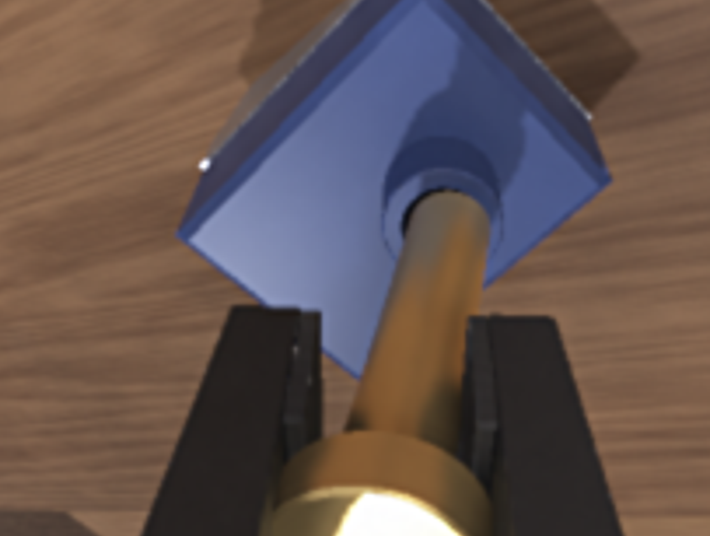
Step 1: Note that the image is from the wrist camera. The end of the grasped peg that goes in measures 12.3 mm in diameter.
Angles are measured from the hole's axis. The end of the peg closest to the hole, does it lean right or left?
It leans right.
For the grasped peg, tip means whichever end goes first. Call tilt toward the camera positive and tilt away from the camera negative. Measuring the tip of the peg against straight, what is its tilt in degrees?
-1.5°
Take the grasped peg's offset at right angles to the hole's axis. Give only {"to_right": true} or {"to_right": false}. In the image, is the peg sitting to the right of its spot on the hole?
{"to_right": true}
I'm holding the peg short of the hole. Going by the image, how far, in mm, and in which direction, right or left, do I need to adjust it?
1.1 mm, left
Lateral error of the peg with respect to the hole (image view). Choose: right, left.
Right
